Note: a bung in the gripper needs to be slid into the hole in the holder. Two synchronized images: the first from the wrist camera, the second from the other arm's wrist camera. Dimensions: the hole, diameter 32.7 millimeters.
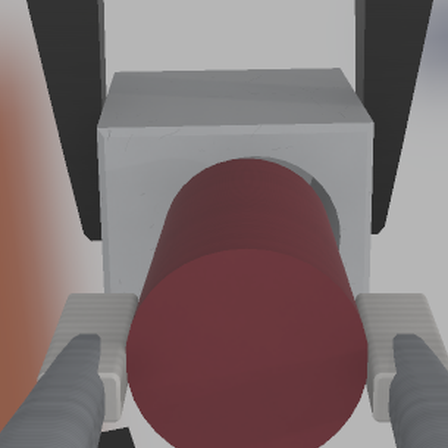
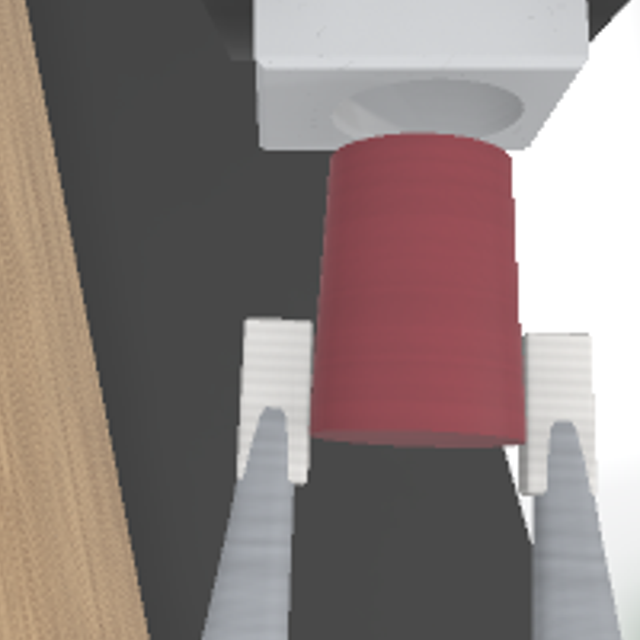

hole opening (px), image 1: [254, 238]
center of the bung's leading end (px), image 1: [246, 237]
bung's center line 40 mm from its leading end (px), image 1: [246, 344]
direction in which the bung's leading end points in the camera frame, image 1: [0.00, -0.27, 0.96]
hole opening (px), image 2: [426, 115]
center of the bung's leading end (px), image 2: [420, 163]
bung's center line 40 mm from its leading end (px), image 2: [416, 406]
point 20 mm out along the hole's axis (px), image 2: [431, 228]
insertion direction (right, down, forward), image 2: [-0.01, -0.97, 0.26]
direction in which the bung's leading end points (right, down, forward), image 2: [0.04, -0.97, 0.25]
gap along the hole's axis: 10.0 mm
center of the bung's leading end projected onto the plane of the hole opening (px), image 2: [418, 106]
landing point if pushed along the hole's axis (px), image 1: [244, 218]
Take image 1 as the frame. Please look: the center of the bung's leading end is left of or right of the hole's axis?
left
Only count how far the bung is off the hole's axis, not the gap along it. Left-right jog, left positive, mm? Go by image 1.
-1.4 mm
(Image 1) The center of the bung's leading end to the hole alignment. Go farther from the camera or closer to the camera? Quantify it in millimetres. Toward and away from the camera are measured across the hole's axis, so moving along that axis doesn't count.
farther, 4.4 mm
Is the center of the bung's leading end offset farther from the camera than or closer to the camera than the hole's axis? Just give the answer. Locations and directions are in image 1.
closer
